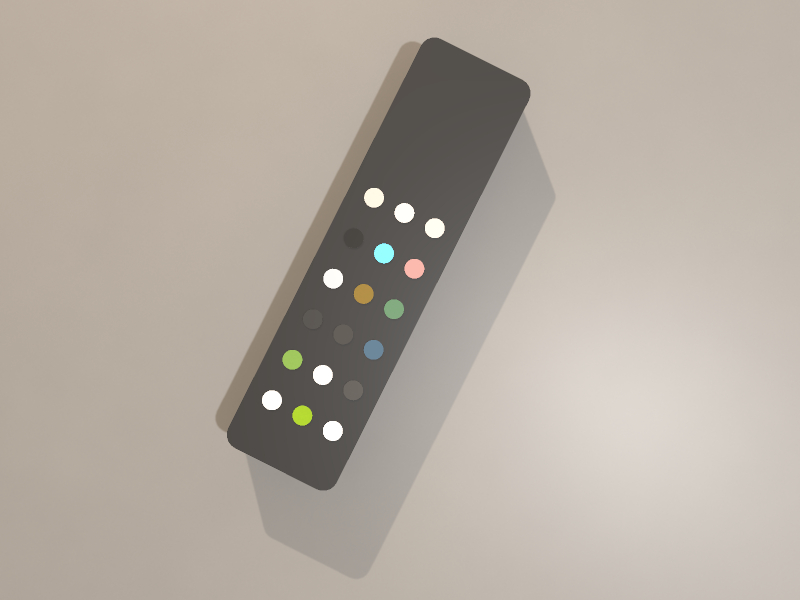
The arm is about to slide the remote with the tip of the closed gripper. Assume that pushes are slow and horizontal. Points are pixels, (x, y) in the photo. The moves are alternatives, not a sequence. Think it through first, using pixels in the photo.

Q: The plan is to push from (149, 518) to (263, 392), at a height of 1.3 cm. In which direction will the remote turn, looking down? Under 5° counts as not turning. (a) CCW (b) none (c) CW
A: Center of mass: (379, 265)
The line of the push goes through the center of mass.
That leaves almost no lever to turn it.
Answer: b

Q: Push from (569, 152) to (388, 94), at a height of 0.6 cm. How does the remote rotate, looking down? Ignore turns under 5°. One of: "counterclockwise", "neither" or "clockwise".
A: Center of mass: (379, 265)
Looking along the push, its line passes 6.1 cm right of the center of mass.
Pushing on the right turns it counterclockwise.
Answer: counterclockwise
